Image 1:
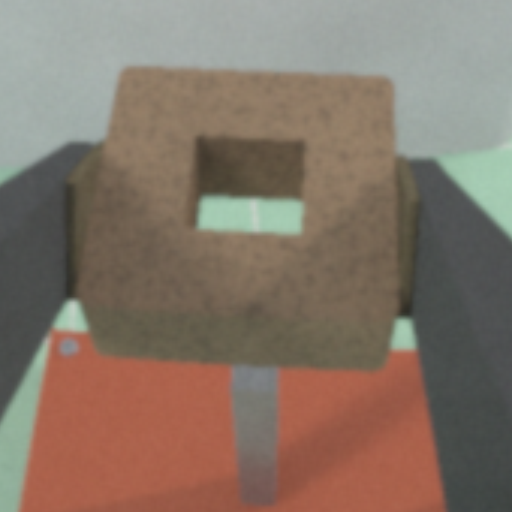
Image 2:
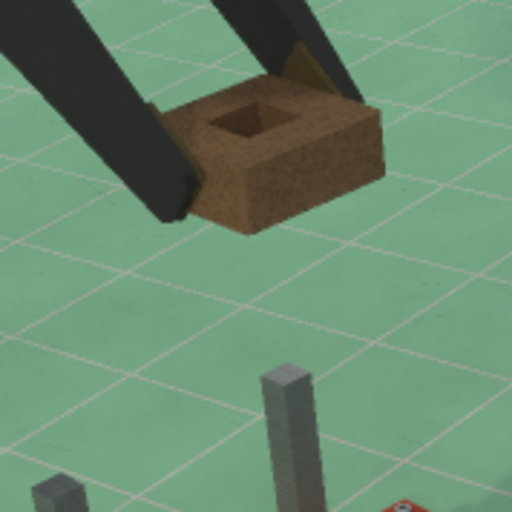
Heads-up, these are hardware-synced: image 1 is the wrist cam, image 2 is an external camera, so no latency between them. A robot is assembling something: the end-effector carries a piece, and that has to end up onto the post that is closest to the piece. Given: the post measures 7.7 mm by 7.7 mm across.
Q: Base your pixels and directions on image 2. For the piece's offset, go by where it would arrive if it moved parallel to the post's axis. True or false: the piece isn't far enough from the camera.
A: False
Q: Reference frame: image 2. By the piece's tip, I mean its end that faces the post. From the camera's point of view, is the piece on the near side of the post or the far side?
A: The far side.
